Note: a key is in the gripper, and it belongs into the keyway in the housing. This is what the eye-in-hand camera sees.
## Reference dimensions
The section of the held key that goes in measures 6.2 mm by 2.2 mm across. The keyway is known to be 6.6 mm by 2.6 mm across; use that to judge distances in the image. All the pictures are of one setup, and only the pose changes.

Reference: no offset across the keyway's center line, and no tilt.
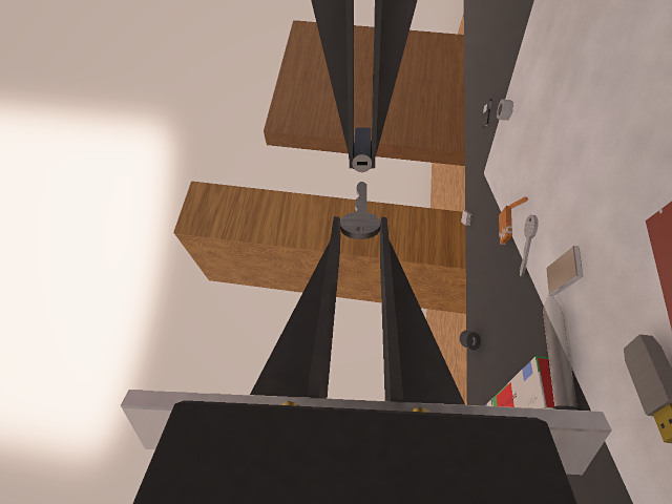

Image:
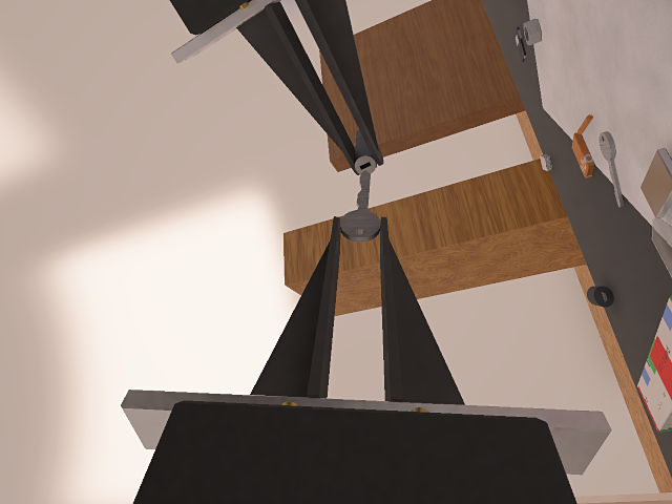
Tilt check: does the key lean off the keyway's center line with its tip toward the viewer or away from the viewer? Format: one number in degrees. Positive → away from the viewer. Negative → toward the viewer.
-10
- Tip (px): (365, 172)
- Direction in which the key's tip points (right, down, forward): [0.12, -0.71, 0.69]

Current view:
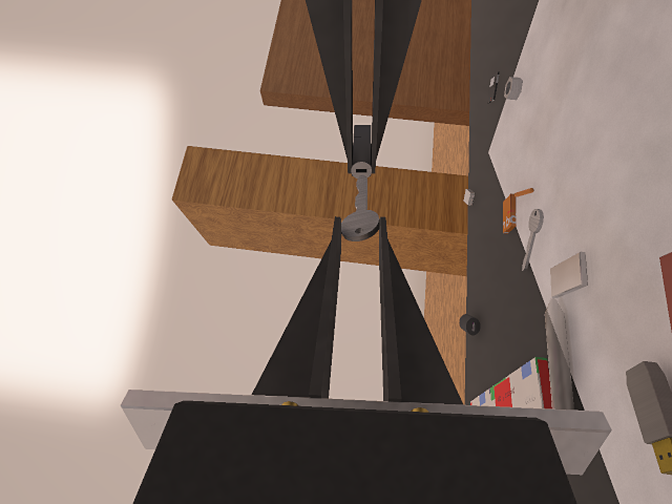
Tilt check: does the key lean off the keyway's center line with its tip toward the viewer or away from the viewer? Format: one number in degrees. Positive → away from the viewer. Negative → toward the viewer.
0
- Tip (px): (361, 176)
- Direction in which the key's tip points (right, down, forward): [0.08, -0.66, 0.74]

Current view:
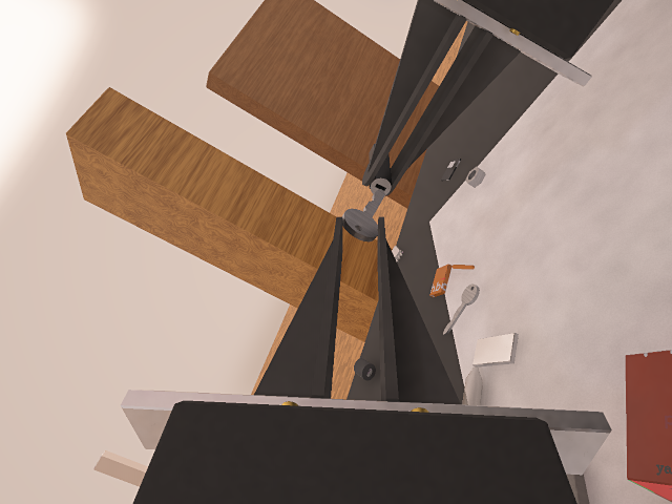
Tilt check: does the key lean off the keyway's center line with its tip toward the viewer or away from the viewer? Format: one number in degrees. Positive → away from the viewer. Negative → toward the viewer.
7
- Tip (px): (381, 191)
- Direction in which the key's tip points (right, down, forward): [0.33, -0.48, 0.81]

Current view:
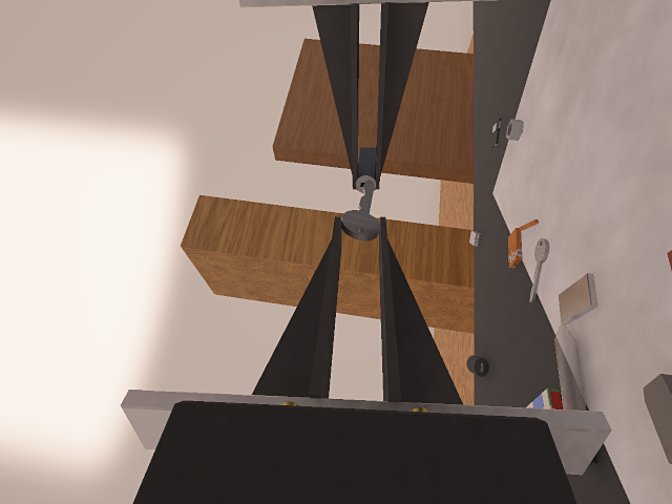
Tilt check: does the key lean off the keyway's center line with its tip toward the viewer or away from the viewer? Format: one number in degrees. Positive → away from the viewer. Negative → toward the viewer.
-4
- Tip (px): (369, 181)
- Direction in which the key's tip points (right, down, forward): [0.18, -0.60, 0.78]

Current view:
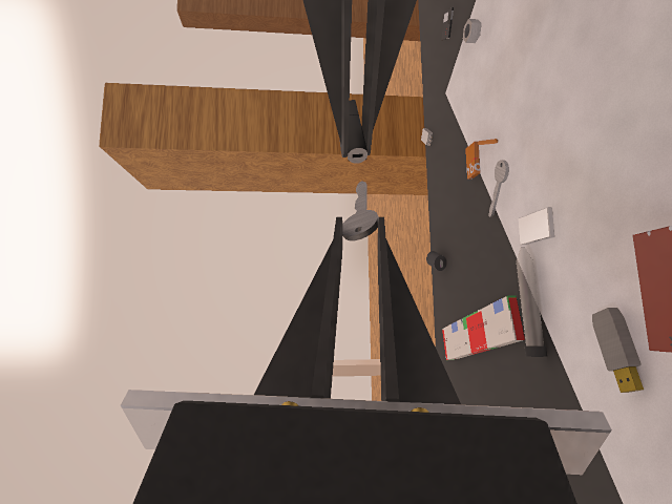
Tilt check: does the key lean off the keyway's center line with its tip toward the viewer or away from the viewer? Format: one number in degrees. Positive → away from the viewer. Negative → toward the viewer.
19
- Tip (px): (361, 183)
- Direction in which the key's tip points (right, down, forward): [0.08, -0.59, 0.81]

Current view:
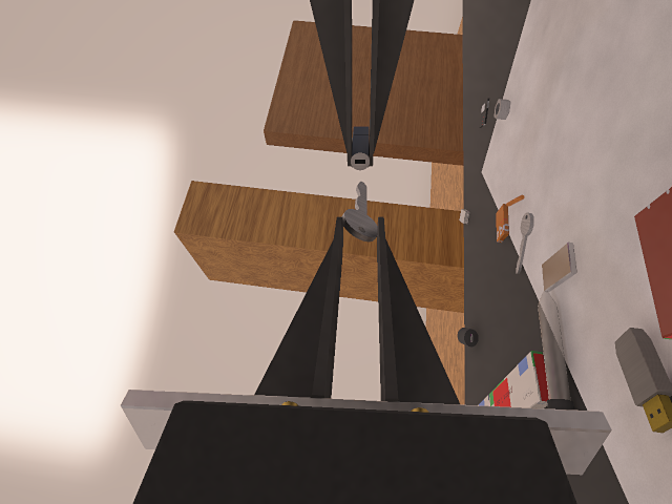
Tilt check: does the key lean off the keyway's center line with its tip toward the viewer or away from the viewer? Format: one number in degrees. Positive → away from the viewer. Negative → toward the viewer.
0
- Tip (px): (361, 183)
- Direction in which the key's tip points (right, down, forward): [0.08, -0.59, 0.81]

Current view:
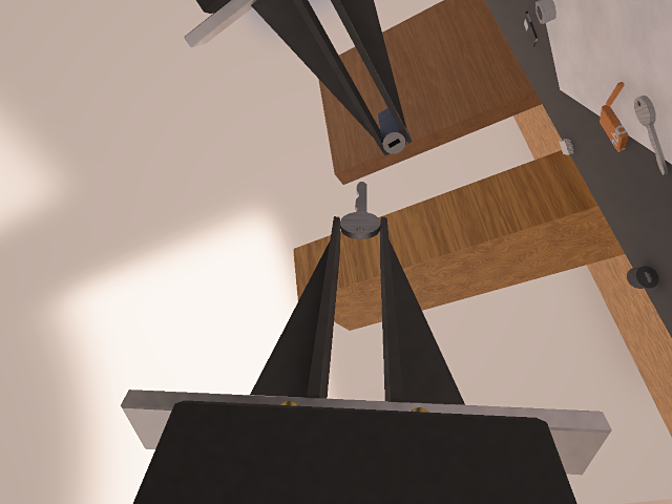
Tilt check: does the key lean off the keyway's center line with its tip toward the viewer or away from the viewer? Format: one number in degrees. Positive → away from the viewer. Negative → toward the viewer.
-2
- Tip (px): (361, 183)
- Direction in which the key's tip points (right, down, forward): [0.08, -0.59, 0.81]
